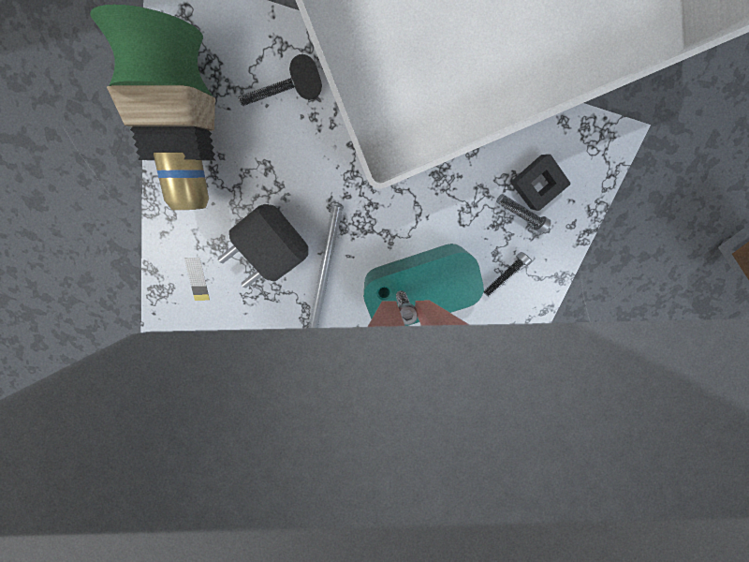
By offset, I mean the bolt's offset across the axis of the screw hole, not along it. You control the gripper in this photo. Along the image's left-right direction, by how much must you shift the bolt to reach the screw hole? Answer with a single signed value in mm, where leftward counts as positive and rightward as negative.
+9.3 mm
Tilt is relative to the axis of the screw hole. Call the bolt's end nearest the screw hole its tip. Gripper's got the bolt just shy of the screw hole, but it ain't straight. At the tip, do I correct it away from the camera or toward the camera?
Toward
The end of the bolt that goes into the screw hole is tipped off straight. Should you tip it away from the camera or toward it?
toward
